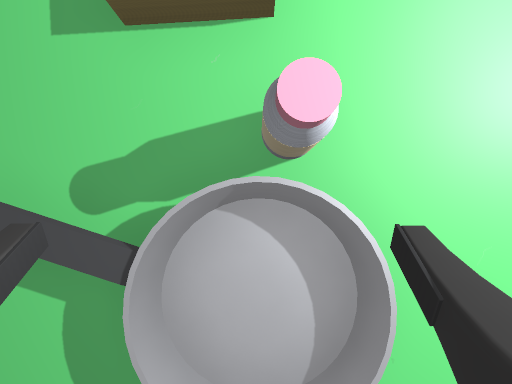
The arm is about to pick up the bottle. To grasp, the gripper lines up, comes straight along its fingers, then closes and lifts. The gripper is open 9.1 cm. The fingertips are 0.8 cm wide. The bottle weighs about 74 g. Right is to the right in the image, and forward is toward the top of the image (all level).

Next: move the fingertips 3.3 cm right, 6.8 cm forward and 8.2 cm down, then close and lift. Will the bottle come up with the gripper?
Yes
